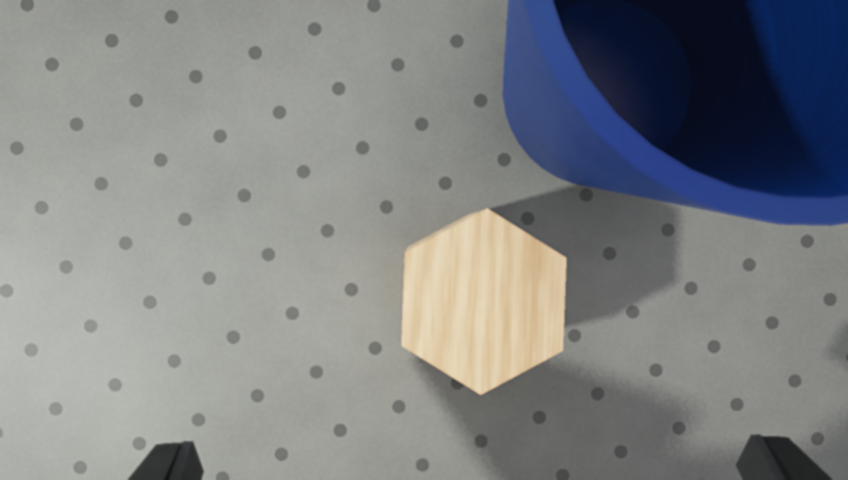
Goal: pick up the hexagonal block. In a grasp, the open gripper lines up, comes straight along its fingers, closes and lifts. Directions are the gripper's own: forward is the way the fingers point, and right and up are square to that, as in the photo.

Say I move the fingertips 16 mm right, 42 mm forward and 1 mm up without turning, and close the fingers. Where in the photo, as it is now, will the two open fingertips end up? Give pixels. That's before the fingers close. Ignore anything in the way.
[315, 298] and [730, 295]

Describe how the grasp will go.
It's held firmly, and lifts cleanly.

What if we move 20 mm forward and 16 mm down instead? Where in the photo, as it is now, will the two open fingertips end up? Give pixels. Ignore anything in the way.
[240, 418] and [680, 413]

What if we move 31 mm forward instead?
[239, 333] and [680, 329]

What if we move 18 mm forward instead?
[225, 377] and [702, 372]
